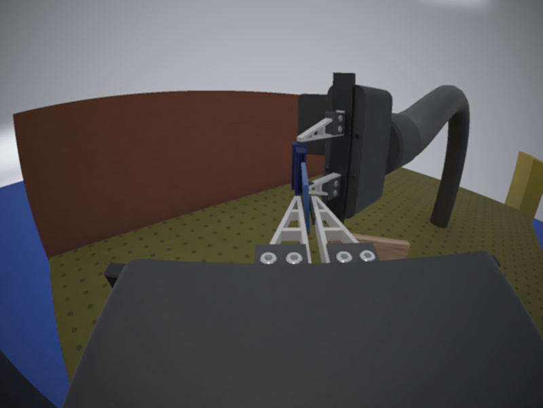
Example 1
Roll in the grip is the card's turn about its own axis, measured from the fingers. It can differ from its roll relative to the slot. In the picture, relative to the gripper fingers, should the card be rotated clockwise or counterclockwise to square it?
It should be rotated clockwise.
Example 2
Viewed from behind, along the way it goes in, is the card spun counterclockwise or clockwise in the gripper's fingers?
counterclockwise
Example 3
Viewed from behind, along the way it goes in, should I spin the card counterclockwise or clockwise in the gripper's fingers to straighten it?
clockwise
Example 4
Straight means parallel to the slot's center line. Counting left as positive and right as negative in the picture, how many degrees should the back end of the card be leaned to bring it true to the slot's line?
-3°
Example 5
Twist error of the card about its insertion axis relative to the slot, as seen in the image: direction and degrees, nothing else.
counterclockwise 5°
